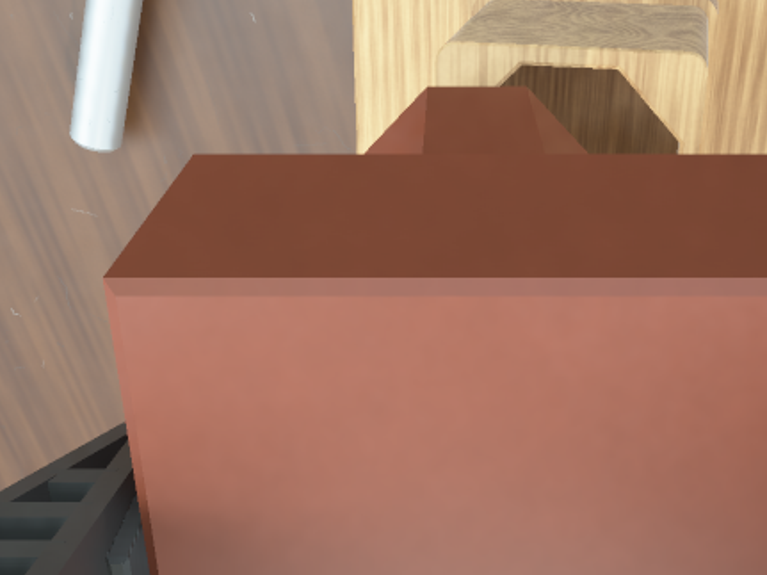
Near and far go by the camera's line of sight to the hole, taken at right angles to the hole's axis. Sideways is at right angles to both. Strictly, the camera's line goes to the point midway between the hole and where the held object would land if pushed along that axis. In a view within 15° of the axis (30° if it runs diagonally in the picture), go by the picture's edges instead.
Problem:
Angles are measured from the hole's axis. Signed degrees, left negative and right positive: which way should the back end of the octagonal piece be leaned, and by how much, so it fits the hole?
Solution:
-9°

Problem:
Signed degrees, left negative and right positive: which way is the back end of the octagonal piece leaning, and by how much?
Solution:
+9°

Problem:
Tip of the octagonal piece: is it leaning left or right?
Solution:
Left.

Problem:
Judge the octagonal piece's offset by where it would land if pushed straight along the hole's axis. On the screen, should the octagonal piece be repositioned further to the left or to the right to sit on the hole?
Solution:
It should be repositioned further to the right.

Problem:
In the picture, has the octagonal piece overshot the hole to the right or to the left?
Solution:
It has overshot to the left.

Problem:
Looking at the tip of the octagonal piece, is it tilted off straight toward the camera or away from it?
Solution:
Away

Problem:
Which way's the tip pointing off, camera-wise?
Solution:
Away from the camera.
